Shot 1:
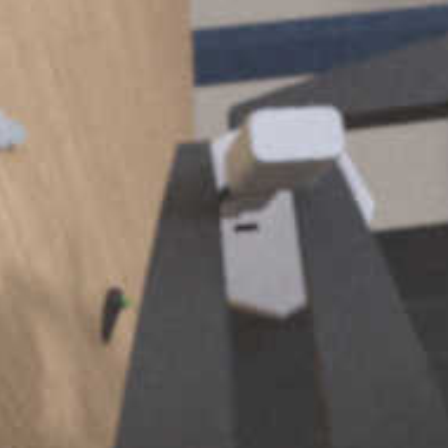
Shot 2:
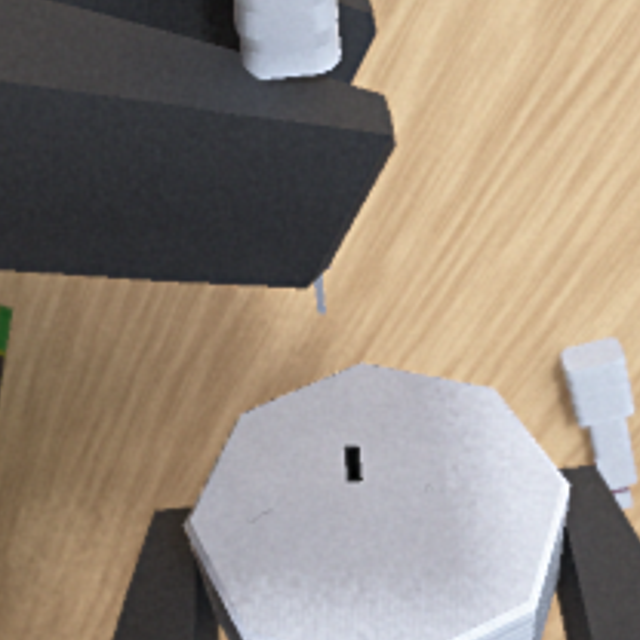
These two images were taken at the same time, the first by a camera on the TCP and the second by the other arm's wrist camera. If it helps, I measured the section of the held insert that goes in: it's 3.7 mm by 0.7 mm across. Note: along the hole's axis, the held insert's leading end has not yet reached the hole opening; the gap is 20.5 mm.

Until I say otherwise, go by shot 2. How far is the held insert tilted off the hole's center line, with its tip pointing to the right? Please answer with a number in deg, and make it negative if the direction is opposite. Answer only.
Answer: 0
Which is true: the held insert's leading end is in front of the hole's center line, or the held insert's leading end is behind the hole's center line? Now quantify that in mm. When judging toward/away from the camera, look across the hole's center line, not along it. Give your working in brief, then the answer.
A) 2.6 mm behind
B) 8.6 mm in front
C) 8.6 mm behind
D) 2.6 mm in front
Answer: Tip at x=320, y=297, hole at x=353, y=463
Gap along the axis ≈ 20.5 mm
Pushed straight in, it lands at x=340, y=444
Its miss has a component of 20.7 px away from the viewer
Scale that way ≈ 8.08 px/mm
Offset = 20.7 / 8.08 = 2.6 mm
So: A
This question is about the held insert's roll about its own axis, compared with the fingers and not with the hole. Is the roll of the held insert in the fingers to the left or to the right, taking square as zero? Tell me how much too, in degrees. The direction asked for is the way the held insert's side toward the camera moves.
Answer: 0°
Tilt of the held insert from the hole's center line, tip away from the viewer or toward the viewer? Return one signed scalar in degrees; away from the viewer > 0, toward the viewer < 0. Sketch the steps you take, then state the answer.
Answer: If it were straight, the held insert would be seen about 45° from end-on
It's seen about 33° from end-on
Its back end leans 45 - 33 = 12° toward the viewer, so its tip points away from the viewer
So: 12
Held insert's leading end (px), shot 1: x=227, y=217
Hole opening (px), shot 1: x=246, y=227
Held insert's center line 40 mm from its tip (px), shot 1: x=280, y=154
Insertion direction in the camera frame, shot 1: [0.04, 0.27, 0.96]
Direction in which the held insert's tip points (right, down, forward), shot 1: [-0.17, 0.30, 0.94]
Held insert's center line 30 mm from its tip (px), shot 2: x=291, y=51
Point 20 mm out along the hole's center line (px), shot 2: x=335, y=321
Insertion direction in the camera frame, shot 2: [0.06, 0.62, 0.79]
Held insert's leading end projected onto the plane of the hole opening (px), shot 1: x=232, y=235
